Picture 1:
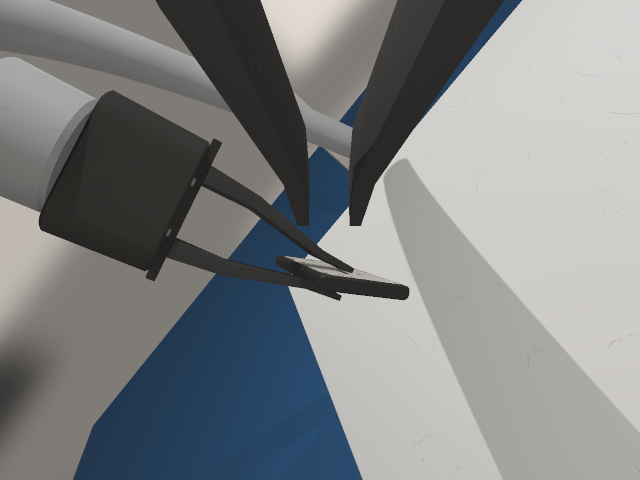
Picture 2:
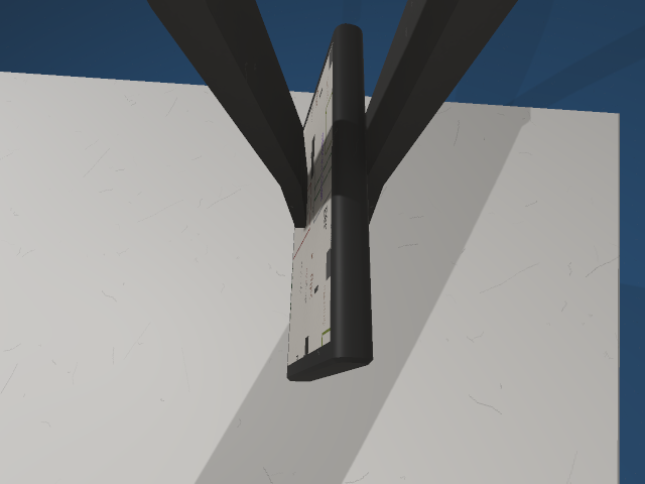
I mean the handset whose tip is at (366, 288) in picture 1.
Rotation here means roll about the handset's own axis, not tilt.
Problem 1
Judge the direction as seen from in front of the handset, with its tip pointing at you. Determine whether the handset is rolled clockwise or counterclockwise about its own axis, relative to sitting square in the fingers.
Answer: Counterclockwise
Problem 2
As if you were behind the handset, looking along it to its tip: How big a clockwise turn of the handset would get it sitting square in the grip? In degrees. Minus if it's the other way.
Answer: -16
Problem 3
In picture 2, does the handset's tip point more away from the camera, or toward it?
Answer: Away
